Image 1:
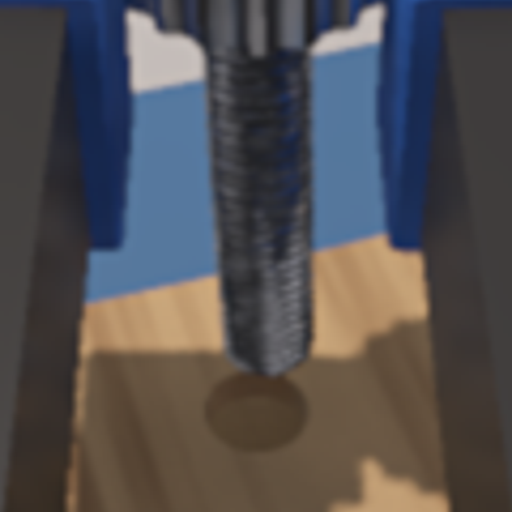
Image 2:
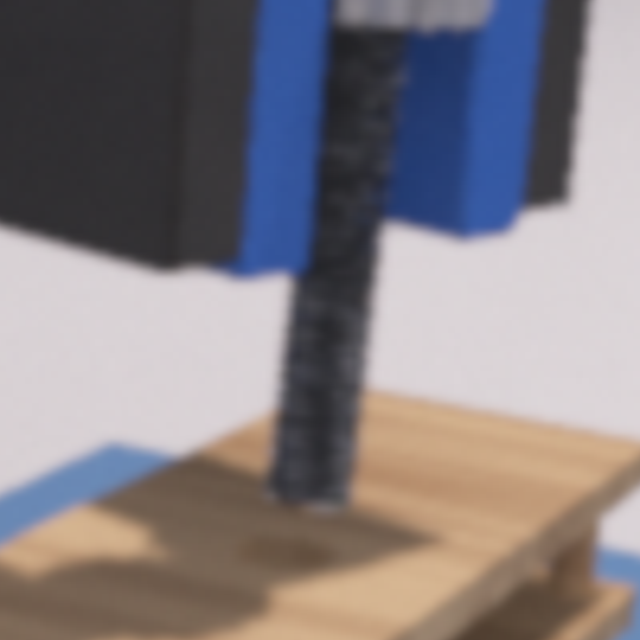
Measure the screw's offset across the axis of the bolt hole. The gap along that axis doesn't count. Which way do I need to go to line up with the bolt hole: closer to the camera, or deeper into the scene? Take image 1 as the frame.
Closer to the camera.
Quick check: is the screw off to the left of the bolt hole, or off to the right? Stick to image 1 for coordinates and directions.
It's off to the right.
